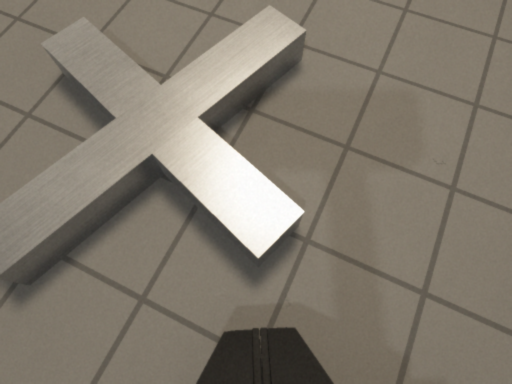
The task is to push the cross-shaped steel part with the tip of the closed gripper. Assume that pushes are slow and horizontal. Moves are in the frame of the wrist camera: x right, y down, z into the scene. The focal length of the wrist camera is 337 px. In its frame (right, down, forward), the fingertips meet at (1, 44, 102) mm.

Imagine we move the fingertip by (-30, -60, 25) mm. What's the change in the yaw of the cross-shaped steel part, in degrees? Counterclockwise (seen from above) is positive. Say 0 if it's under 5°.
14
